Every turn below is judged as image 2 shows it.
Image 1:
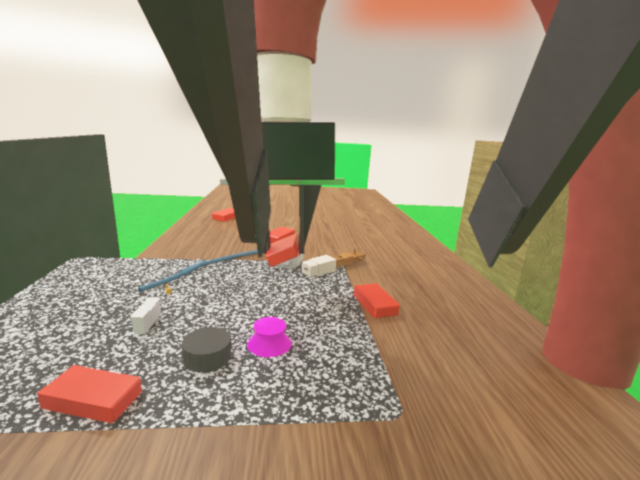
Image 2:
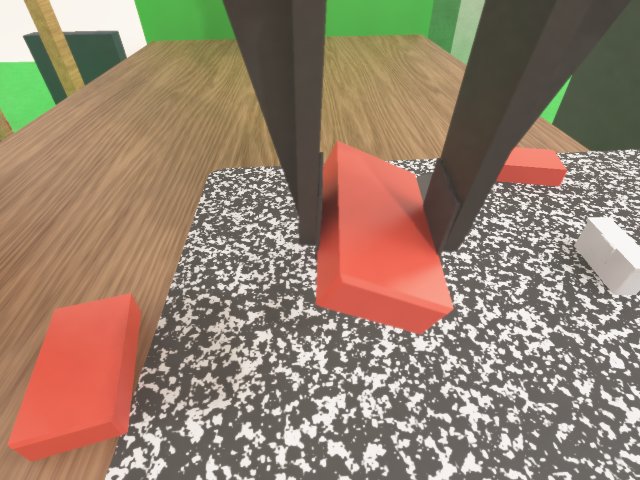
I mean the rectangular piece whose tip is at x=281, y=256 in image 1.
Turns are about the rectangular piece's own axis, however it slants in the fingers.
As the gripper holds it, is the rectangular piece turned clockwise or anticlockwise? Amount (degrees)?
22 degrees clockwise
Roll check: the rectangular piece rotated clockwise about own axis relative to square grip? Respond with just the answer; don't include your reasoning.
yes
